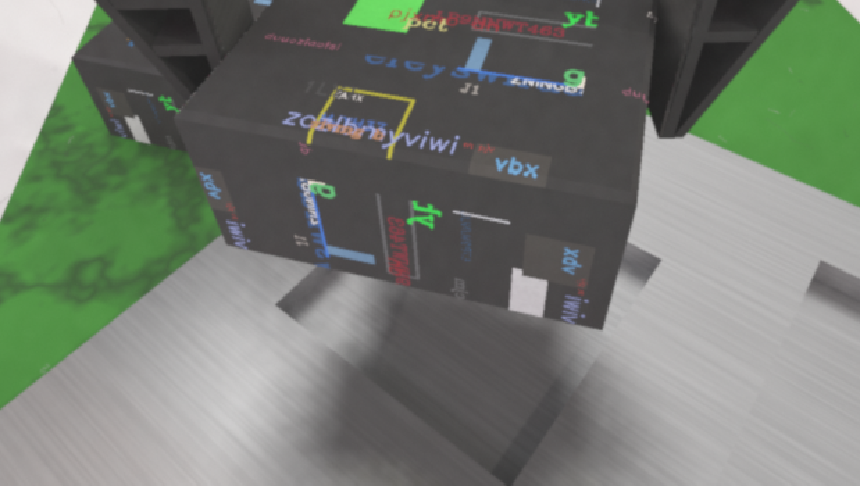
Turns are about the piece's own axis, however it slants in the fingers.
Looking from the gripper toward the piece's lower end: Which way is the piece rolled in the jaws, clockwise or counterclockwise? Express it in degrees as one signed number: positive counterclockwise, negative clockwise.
-16

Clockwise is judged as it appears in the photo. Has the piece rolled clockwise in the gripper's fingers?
Yes
